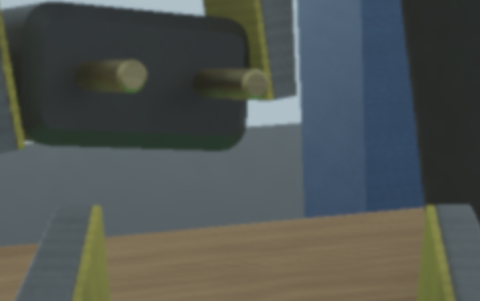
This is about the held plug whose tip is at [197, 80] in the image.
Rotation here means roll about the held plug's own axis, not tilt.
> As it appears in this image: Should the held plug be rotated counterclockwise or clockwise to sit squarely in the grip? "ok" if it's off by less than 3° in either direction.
counterclockwise

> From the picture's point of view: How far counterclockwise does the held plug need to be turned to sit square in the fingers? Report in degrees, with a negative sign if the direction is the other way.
+13

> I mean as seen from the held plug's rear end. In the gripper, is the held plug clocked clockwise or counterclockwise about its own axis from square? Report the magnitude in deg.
counterclockwise, 13°

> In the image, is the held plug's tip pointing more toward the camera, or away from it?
toward
